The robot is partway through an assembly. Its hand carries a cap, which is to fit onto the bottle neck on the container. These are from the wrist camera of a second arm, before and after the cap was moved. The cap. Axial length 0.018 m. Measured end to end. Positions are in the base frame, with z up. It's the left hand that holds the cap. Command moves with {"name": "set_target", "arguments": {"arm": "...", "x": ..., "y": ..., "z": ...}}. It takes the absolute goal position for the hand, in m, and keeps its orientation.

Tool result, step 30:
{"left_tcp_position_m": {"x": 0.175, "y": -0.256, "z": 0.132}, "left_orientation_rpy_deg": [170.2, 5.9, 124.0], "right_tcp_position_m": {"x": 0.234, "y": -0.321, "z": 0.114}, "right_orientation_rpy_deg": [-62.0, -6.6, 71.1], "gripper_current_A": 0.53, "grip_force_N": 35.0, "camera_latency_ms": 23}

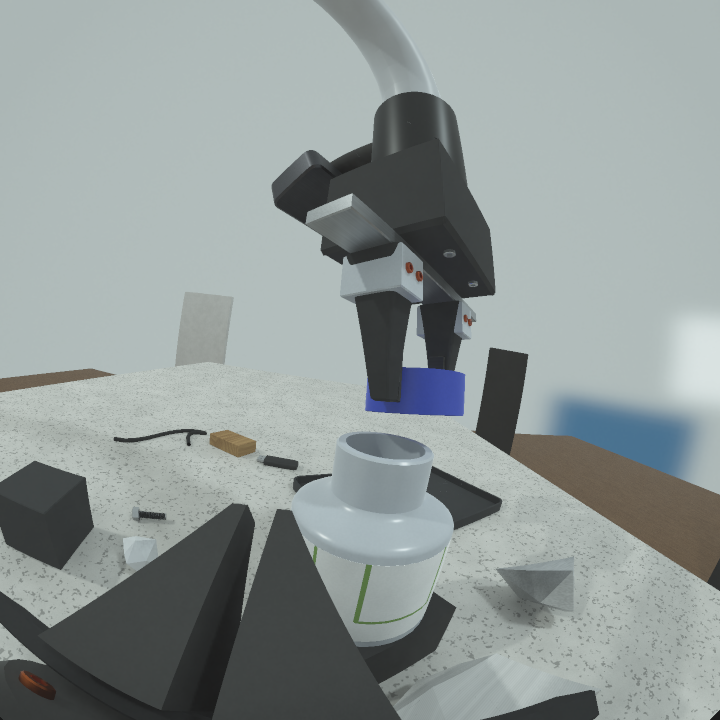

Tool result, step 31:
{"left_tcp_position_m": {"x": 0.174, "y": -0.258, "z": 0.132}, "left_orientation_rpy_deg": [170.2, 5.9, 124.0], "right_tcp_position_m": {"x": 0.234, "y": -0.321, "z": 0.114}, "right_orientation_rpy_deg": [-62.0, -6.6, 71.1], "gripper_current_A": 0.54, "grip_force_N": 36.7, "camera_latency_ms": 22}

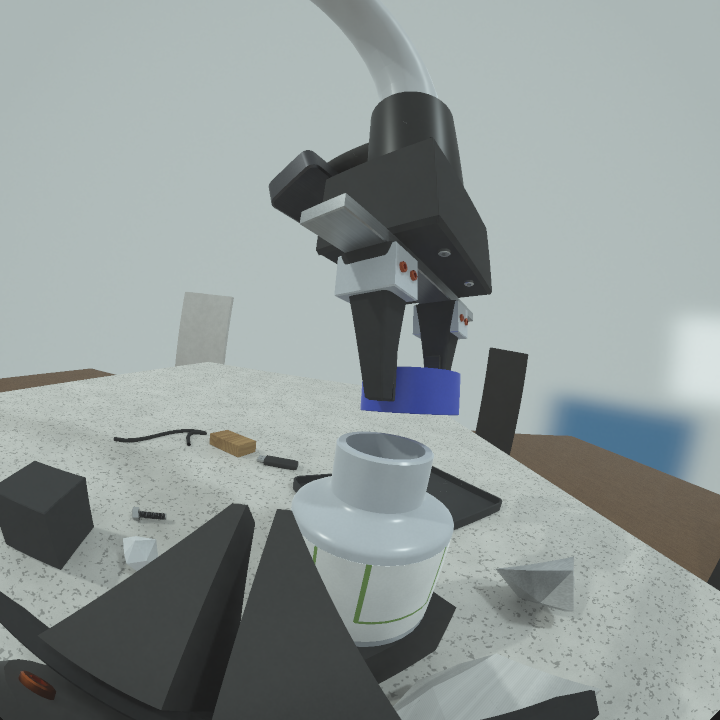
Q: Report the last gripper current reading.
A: 0.54 A
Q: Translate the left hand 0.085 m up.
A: {"name": "set_target", "arguments": {"arm": "left", "x": 0.174, "y": -0.258, "z": 0.217}}
